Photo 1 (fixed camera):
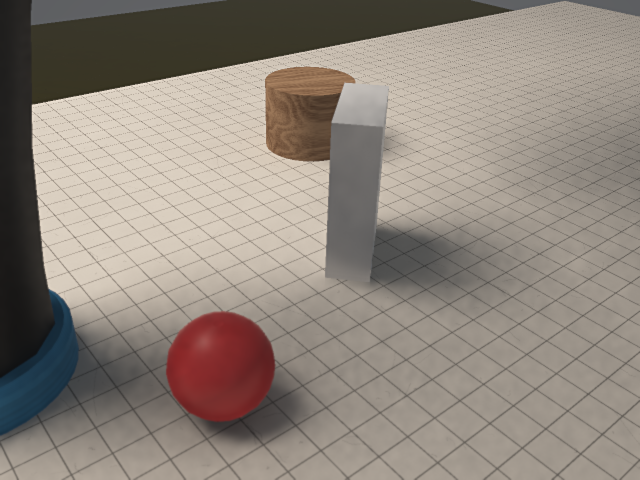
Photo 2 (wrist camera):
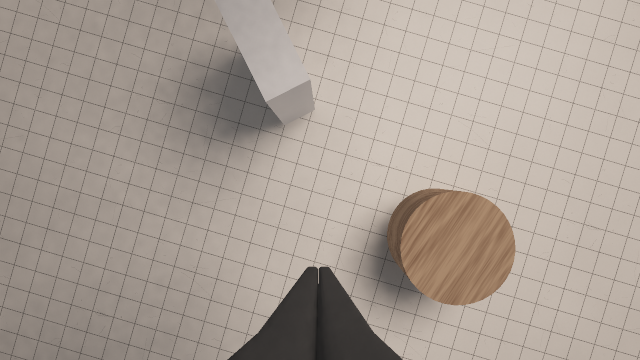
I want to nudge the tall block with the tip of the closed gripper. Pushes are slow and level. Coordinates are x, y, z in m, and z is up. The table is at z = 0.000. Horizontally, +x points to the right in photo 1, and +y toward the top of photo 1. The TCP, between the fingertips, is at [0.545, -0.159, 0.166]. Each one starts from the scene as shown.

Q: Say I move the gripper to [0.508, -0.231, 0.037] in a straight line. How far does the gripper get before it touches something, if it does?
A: About 0.131 m

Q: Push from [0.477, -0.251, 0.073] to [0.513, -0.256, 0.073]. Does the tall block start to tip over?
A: Yes

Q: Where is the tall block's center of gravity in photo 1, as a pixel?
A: [357, 181]

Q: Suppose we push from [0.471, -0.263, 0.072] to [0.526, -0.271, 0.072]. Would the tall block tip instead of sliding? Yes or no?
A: Yes

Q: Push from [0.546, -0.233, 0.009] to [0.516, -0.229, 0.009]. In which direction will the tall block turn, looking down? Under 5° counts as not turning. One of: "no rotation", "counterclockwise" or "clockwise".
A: counterclockwise

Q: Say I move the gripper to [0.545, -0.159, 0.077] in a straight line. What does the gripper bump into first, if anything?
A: Nothing
